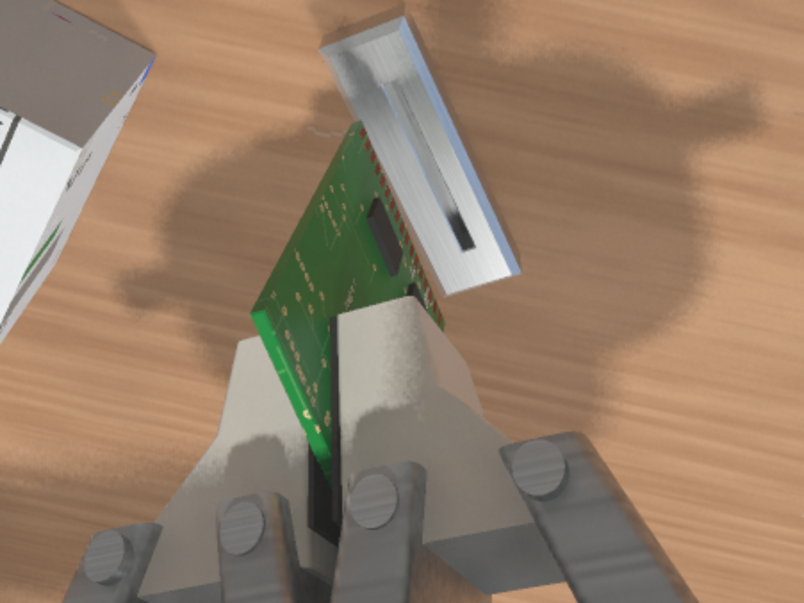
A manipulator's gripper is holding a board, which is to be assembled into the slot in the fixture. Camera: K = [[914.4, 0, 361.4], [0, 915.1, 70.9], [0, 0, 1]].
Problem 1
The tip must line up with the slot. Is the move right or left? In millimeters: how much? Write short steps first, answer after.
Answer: Tip at (399, 224), slot at (430, 169)
Gap along the axis ≈ 23.6 mm
Pushed straight in, it lands at (408, 150)
Its miss has a component of 23.9 px left
Scale that way ≈ 5.63 px/mm
Offset = 23.9 / 5.63 = 4.2 mm
So: right, 4.2 mm
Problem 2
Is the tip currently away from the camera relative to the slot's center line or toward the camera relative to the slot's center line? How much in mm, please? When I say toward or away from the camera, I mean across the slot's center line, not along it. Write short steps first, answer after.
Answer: Tip at (399, 224), slot at (430, 169)
Gap along the axis ≈ 23.6 mm
Pushed straight in, it lands at (408, 150)
Its miss has a component of 16.7 px toward the camera
Scale that way ≈ 4.91 px/mm
Offset = 16.7 / 4.91 = 3.4 mm
So: toward, 3.4 mm
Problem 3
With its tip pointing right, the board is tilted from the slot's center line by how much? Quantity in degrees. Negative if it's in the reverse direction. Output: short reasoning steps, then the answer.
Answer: Tip at (399, 224)
50 mm back along its center line: (338, 434)
If it were straight, that would be at (368, 490)
The difference has a component of 33.9 px left
At about 9.68 px/mm, that's 33.9 / 9.68 = 3.5 mm
Its rear end leans asin(3.5 / 50) = 4° that way, so its tip points right
So: 4
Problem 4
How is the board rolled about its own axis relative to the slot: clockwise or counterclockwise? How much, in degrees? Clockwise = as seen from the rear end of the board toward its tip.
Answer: clockwise, 1 deg
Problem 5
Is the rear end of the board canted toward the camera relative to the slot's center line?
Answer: yes
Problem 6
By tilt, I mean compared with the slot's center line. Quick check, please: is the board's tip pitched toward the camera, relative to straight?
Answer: No
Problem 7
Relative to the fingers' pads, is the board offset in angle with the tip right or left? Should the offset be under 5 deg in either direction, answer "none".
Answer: none
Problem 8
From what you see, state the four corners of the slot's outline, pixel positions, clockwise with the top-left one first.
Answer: (382, 85), (396, 80), (475, 247), (462, 251)
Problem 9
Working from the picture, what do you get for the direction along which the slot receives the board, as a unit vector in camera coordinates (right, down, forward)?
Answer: [0.10, -0.40, 0.91]
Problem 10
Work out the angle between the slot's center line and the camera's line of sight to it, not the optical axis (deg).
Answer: 30 deg
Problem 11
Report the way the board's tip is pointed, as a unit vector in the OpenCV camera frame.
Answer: [0.16, -0.27, 0.95]
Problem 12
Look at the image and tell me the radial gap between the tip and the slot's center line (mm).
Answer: 5.4 mm
